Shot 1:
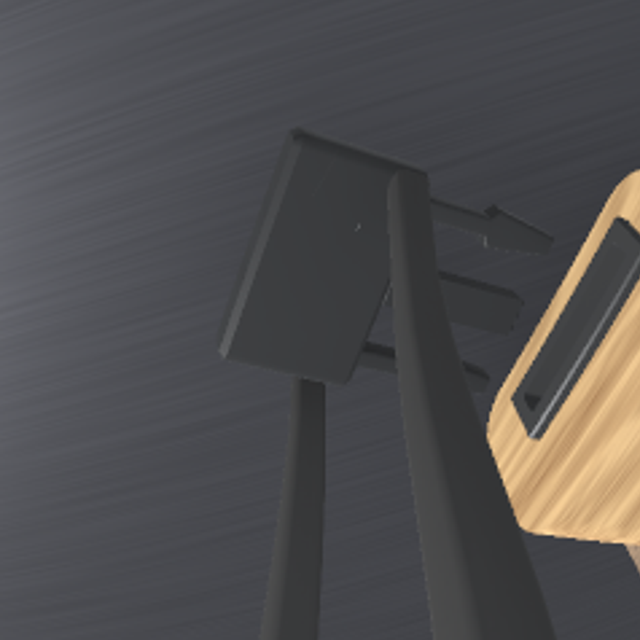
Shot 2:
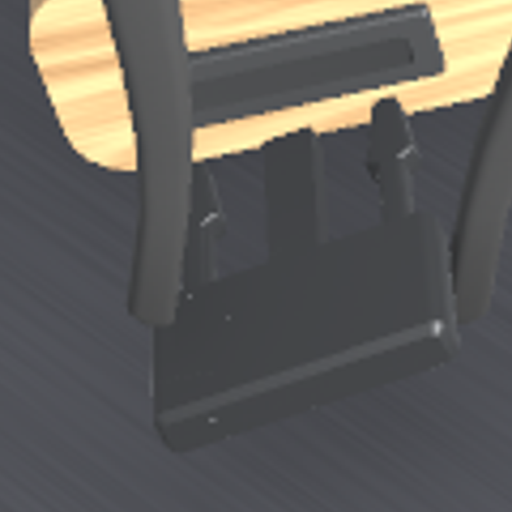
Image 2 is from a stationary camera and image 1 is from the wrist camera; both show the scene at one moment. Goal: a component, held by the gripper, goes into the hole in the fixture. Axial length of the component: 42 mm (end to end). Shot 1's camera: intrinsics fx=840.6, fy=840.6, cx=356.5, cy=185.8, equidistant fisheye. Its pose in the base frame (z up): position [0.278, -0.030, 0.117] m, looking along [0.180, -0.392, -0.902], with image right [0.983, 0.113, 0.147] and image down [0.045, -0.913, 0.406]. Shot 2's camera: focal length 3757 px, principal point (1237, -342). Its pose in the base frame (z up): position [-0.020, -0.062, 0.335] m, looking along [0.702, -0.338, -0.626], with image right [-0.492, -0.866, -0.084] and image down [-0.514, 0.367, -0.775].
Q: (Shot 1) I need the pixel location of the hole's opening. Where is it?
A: (572, 329)
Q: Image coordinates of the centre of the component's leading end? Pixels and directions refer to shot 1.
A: (513, 313)
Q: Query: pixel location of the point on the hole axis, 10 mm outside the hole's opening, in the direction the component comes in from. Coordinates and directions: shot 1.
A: (520, 315)
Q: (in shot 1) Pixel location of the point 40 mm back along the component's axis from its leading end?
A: (266, 247)
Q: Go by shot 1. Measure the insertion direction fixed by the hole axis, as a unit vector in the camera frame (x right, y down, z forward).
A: [0.91, 0.30, 0.28]
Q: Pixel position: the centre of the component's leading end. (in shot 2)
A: (293, 141)
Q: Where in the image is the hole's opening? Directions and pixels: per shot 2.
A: (285, 77)
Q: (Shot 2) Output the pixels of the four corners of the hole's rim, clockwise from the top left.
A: (153, 91), (407, 35), (416, 63), (163, 119)
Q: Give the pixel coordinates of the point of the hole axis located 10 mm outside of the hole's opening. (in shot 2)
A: (288, 133)
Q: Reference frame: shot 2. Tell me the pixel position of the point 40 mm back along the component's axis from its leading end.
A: (306, 380)
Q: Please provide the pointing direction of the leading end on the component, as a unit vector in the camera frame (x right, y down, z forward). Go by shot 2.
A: [-0.24, -0.57, 0.79]
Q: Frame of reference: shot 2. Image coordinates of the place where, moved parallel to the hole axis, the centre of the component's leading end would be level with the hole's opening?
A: (290, 79)
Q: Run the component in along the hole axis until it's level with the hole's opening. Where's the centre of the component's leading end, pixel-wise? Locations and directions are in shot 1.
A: (570, 329)
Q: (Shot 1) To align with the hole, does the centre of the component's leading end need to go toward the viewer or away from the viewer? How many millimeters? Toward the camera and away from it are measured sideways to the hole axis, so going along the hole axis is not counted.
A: Toward, 0.7 mm
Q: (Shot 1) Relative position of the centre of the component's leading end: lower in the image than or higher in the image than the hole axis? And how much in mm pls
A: Lower, 0.1 mm
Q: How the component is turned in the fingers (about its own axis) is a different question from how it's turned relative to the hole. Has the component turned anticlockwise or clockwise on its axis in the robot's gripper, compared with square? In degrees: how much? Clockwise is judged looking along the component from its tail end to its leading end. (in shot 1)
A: Anticlockwise, 27 degrees
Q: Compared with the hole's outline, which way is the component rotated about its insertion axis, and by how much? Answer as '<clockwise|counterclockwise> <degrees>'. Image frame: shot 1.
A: counterclockwise 8
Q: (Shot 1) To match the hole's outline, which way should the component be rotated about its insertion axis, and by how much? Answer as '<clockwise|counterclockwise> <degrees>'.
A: clockwise 8
